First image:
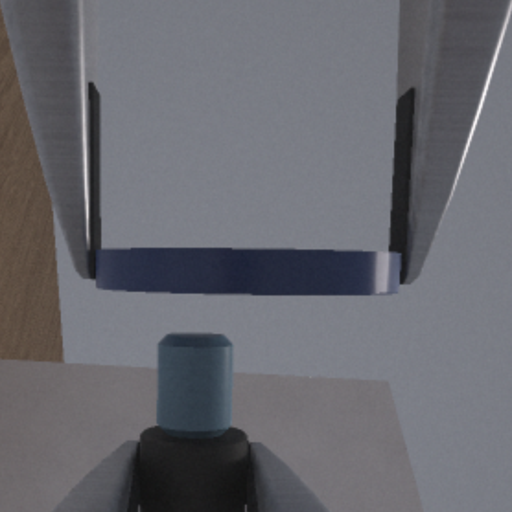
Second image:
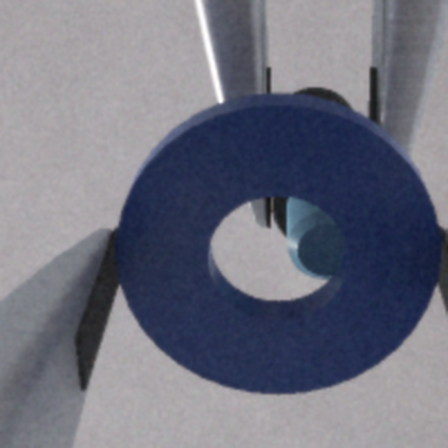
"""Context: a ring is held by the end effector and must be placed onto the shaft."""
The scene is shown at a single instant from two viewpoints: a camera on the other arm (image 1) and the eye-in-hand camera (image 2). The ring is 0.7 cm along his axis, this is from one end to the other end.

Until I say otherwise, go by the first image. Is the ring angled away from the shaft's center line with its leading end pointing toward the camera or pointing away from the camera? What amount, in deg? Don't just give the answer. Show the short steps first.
If it were straight, the ring would be seen about 90° from end-on
It's seen about 88° from end-on
Its back end leans 90 - 88 = 2° toward the camera, so its leading end points away from the camera
Answer: away, 2 degrees
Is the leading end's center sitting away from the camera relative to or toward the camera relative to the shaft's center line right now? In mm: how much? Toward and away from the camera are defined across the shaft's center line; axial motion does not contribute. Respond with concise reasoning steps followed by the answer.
The first image: leading end at (245, 289), shaft at (195, 334)
The second image: leading end at (278, 242), shaft at (327, 250)
Let g be the gap along the axis, d the offset away from the first image's camera, and s the offset to the right in the first image
s ≈ 10.3 mm
In the first image it looks 9.3 mm out along the axis: 1.0 g + 0.07 d = 9.3
In the second image it looks -2.5 mm out along the axis: 0.48 g + 0.87 d - 0.13 s = -2.5
Solving: g = 9.8 mm, d = -6.7 mm
Answer: toward, 6.7 mm
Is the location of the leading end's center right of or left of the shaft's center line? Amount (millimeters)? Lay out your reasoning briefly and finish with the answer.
Leading end at (245, 289), shaft at (195, 334)
Gap along the axis ≈ 9.8 mm
Pushed straight on, it lands at (244, 337)
Its miss has a component of 49.2 px right
Scale that way ≈ 4.76 px/mm
Offset = 49.2 / 4.76 = 10.3 mm
Answer: right, 10.3 mm
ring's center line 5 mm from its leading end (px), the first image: (246, 264)
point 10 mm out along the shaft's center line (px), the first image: (196, 287)
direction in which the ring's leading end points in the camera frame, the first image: [-0.01, 0.99, 0.17]
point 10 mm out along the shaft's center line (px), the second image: (329, 274)
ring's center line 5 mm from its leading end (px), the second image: (278, 254)
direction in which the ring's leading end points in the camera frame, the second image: [0.00, -0.41, 0.91]
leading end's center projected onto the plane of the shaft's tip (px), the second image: (278, 219)
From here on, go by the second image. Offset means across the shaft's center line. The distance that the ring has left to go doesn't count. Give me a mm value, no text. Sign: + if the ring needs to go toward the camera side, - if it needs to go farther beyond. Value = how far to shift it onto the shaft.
-7.6
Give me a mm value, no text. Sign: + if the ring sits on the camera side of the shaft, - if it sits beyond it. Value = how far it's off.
7.6
